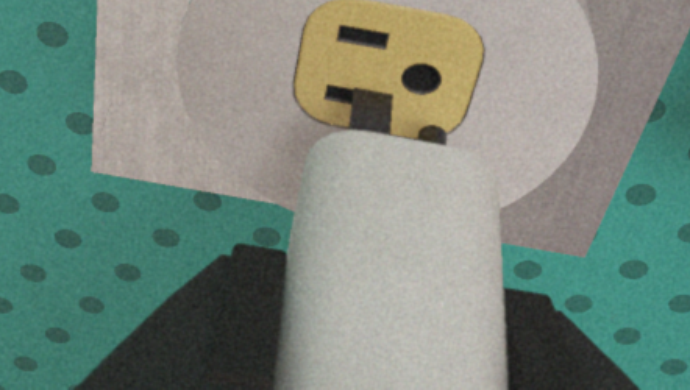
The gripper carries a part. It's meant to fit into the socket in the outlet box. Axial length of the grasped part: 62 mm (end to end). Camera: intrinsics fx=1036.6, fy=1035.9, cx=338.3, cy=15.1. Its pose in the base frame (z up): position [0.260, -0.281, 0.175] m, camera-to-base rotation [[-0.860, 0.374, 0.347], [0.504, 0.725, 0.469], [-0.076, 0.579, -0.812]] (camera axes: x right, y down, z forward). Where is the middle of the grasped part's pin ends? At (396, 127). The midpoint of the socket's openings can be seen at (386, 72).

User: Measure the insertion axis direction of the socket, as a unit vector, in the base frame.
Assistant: [0.00, 0.00, -1.00]
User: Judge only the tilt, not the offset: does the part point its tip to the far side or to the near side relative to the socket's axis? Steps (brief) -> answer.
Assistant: Tip at (396, 127)
30 mm back along its center line: (387, 274)
If it were straight, that would be at (390, 270)
The difference has a component of 3.8 px to the far side
At about 4.81 px/mm, that's 3.8 / 4.81 = 0.8 mm
Its back end leans asin(0.8 / 30) = 2° that way, so its tip points to the near side
So: near side
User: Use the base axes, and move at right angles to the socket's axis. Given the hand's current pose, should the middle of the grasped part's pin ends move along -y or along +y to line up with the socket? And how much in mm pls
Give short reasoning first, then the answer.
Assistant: Move right ≈ -2.2 mm, along [-0.86, 0.52, 0.00]
Move to the far side ≈ -5.5 mm, along [0.52, 0.86, 0.00]
y: -2.2 × 0.52 + -5.5 × 0.86 = -5.9 mm
So: 5.9 mm -y
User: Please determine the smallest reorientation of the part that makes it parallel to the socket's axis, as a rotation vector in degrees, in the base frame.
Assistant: [1, -1, 0]
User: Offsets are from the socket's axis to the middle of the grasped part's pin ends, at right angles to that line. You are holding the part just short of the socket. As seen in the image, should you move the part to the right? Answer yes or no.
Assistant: No
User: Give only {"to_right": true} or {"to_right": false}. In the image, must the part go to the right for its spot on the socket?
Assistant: {"to_right": false}
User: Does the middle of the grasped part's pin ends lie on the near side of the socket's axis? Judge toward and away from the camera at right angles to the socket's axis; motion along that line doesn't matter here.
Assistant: no
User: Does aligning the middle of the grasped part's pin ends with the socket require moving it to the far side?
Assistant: no
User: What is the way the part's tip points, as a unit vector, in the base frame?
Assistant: [-0.02, -0.02, -1.00]
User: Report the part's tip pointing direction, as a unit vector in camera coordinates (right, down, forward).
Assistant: [0.09, -0.60, 0.80]
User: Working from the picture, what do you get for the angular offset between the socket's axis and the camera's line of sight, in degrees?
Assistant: 39
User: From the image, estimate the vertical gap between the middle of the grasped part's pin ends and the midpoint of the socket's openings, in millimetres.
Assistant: 7.1
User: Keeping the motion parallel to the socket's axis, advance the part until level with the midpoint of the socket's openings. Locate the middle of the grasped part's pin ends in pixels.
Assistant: (398, 99)
